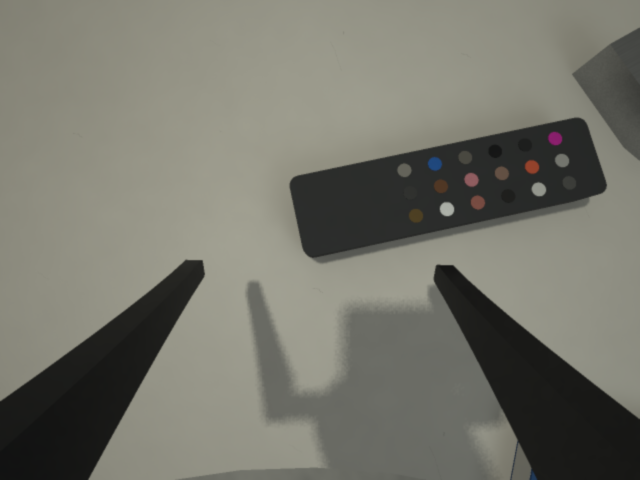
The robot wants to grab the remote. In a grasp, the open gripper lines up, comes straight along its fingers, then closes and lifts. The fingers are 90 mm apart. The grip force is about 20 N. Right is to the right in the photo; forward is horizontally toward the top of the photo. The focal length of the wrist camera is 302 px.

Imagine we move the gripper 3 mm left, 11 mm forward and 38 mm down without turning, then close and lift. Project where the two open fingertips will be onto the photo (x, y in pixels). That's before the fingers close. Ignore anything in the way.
(225, 248) and (399, 251)

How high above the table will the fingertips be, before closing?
9 mm

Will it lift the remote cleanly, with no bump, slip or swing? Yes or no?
No
